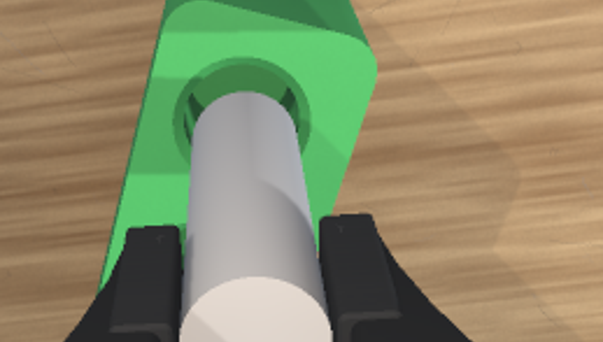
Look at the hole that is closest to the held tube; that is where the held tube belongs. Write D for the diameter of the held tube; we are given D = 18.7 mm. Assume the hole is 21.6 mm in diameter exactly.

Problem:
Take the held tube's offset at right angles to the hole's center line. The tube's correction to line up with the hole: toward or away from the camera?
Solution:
Toward

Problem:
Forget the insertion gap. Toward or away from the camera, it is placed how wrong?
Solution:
Too far away from the camera
